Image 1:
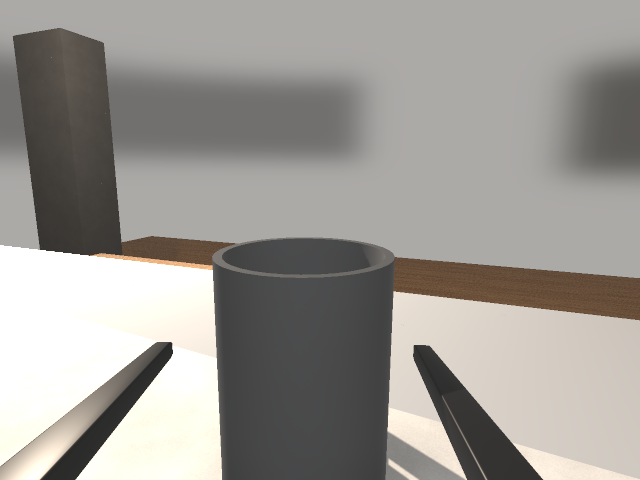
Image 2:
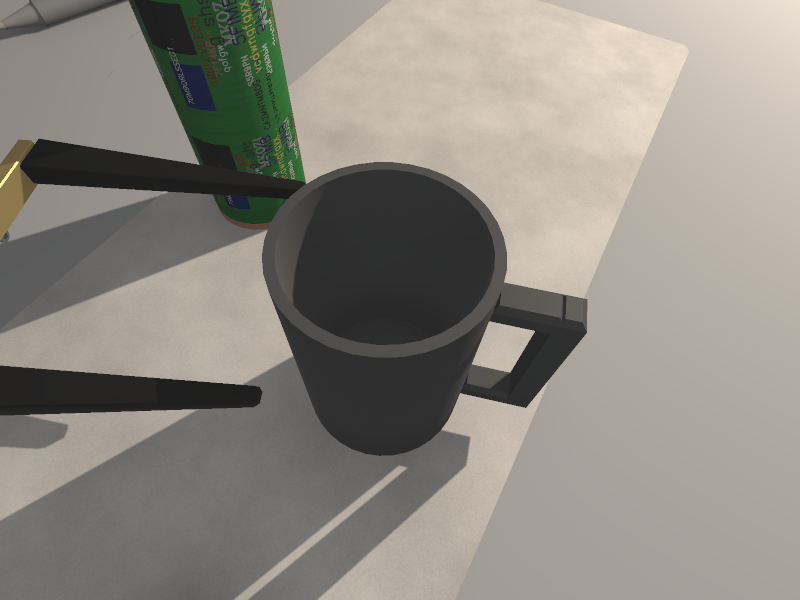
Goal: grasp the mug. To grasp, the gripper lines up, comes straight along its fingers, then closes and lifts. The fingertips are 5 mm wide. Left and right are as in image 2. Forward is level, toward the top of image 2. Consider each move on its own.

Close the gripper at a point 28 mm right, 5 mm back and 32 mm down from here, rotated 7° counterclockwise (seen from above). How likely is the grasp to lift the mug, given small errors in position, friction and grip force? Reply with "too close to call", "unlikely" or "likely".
likely

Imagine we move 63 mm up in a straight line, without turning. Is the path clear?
Yes
